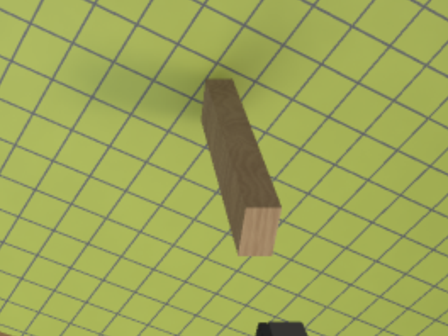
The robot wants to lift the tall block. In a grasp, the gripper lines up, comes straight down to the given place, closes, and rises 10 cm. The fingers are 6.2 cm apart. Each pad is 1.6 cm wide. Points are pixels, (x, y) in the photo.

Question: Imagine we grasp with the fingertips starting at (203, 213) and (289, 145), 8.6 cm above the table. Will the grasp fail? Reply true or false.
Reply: false
